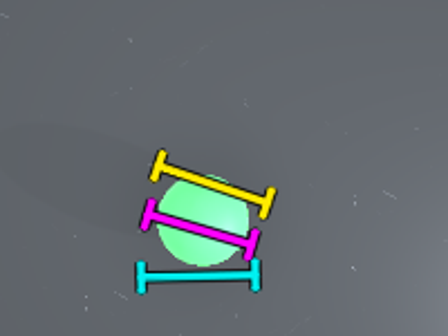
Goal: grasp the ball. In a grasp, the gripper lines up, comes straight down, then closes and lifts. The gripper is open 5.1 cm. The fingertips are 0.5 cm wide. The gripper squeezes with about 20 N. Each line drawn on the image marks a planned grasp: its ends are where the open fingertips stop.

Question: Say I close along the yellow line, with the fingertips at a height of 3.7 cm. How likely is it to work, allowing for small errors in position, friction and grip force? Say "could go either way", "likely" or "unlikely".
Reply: unlikely
